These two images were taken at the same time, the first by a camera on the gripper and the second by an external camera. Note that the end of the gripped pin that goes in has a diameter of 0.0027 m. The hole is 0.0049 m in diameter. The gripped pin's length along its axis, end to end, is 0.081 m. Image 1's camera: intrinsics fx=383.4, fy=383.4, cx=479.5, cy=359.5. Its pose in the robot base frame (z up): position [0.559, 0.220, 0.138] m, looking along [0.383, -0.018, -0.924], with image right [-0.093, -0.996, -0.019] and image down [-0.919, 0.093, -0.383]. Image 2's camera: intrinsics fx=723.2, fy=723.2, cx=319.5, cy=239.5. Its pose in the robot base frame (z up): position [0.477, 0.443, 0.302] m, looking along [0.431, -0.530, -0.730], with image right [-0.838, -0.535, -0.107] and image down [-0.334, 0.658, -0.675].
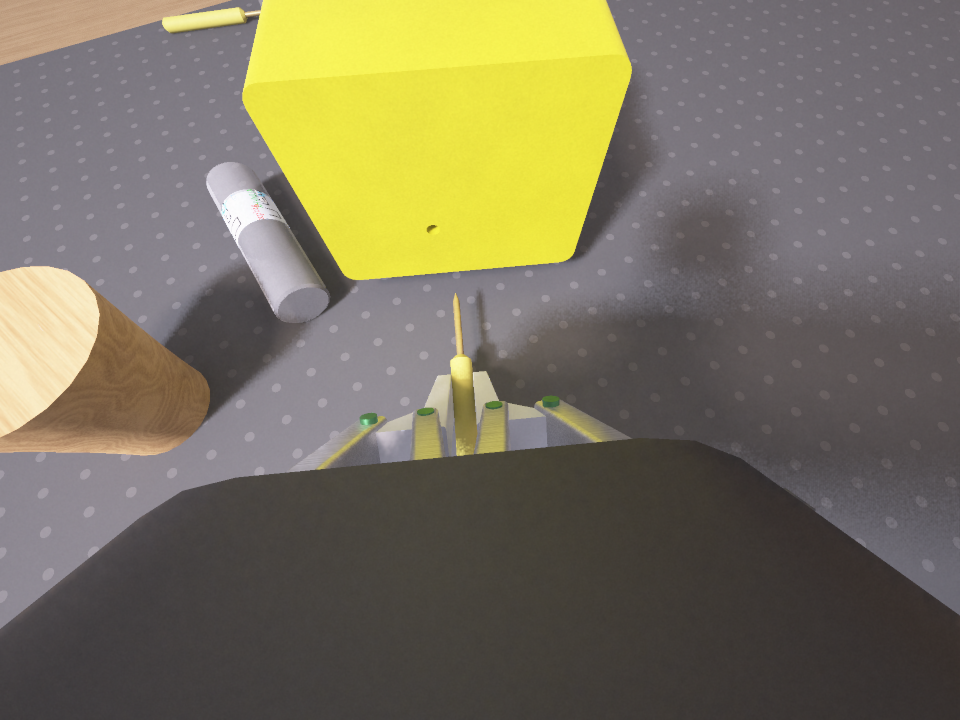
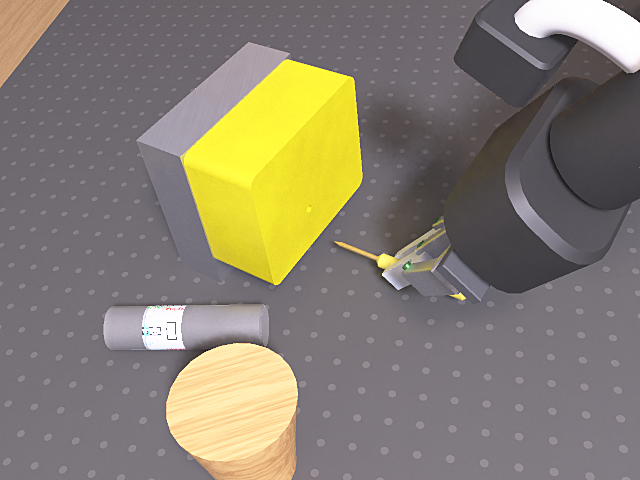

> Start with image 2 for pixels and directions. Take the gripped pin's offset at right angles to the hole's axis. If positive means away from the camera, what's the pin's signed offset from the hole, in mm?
+23.9 mm
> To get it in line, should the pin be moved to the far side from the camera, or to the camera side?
To the camera side, 23.9 mm.
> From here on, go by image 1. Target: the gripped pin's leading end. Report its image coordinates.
(455, 293)
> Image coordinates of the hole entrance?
(433, 229)
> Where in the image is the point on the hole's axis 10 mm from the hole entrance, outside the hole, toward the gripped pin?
(434, 252)
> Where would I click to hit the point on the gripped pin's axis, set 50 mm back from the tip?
(465, 412)
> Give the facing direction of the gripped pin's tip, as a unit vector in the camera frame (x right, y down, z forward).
[-0.09, -0.92, 0.38]
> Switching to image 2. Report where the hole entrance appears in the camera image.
(308, 209)
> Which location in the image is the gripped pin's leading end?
(334, 241)
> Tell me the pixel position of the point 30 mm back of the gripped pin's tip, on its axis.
(381, 260)
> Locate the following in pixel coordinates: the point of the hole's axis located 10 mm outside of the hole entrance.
(324, 215)
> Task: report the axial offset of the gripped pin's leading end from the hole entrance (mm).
10.3 mm
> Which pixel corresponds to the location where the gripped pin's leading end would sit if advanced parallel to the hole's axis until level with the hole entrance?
(319, 235)
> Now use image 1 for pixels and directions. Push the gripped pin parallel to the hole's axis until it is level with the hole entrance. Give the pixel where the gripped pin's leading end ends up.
(453, 272)
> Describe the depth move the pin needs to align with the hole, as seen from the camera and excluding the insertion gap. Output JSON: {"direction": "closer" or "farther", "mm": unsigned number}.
{"direction": "closer", "mm": 25.7}
